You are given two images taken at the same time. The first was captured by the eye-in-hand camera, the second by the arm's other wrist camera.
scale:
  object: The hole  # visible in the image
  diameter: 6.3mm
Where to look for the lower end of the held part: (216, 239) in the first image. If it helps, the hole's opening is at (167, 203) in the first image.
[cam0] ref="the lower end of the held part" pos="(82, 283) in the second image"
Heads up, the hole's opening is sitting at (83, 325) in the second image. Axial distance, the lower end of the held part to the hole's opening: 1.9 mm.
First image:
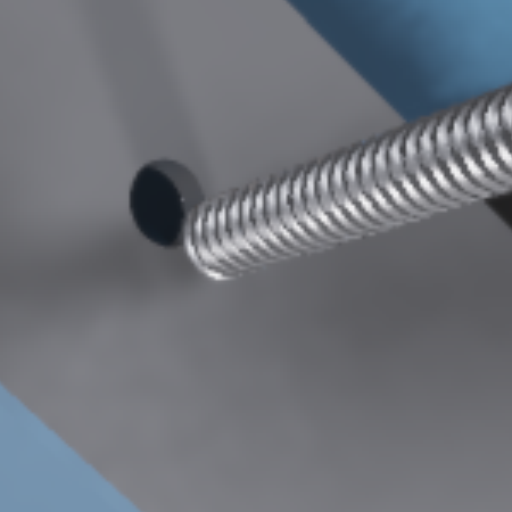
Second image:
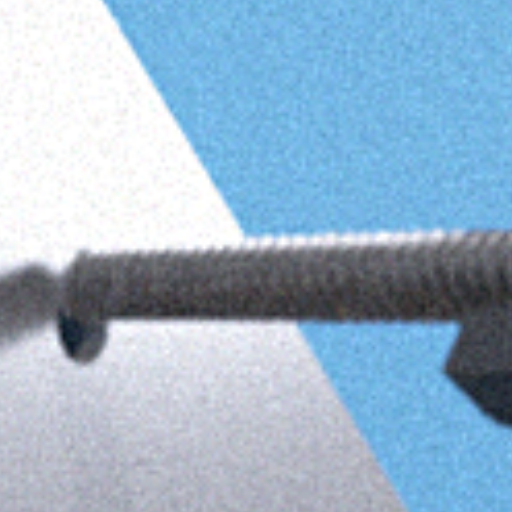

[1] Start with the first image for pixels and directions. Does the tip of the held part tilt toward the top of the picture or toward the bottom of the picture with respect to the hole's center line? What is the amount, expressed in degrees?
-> down, 2°
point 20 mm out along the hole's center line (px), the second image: (300, 314)
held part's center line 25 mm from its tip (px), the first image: (476, 149)

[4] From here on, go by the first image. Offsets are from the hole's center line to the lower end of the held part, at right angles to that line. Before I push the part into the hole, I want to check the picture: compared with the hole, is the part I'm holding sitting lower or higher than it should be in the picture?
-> lower

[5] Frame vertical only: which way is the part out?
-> Toward the bottom
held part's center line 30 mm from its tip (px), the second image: (431, 278)
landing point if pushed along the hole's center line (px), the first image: (199, 244)

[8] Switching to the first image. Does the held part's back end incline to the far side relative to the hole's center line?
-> yes

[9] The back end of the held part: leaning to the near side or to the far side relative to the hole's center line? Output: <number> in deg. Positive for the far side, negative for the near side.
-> +2
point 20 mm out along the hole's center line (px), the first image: (354, 142)
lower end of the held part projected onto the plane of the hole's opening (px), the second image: (63, 285)

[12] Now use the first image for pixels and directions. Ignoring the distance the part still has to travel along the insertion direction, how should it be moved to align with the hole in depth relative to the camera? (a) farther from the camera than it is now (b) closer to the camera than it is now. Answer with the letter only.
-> b

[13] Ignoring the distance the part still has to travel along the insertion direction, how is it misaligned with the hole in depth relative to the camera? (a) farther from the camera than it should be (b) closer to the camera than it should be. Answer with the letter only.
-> a
